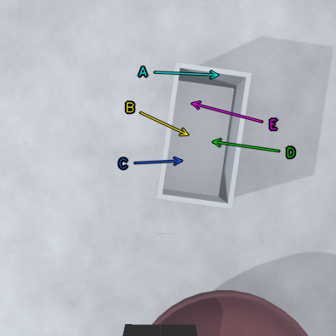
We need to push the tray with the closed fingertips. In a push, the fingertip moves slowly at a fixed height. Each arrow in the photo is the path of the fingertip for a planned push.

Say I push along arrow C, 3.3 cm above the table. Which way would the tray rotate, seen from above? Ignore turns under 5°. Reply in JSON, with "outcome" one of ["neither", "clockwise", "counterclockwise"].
{"outcome": "counterclockwise"}
